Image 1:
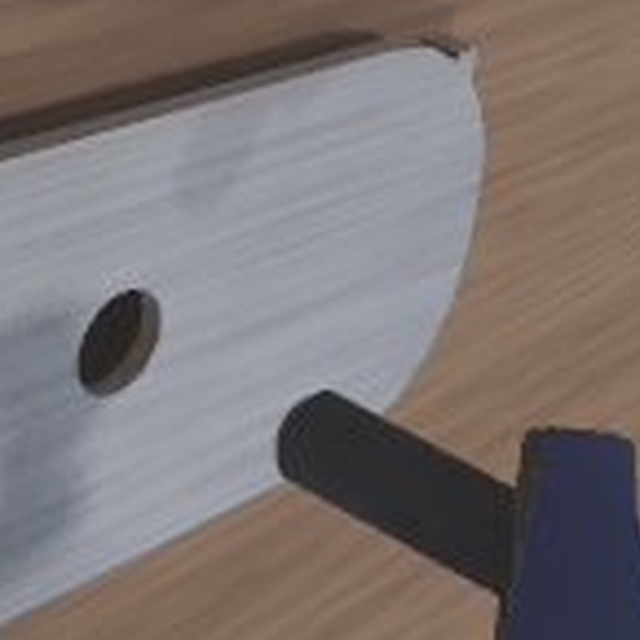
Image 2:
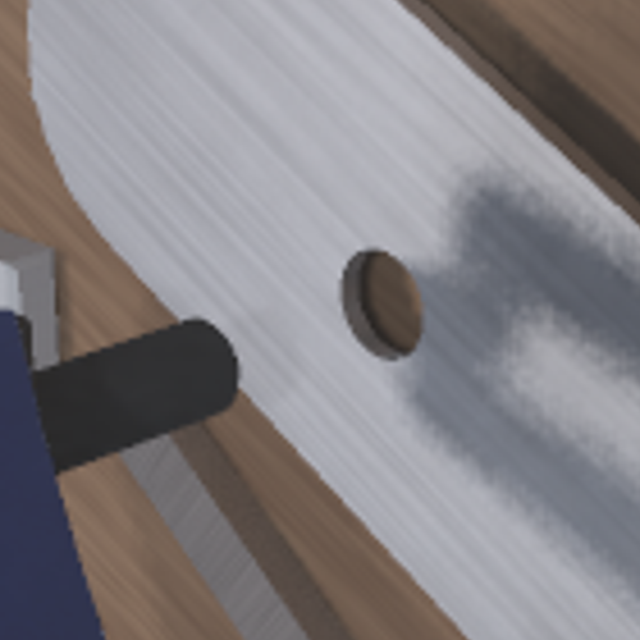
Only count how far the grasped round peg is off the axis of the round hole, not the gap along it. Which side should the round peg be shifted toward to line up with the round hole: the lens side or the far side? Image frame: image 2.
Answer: the lens side
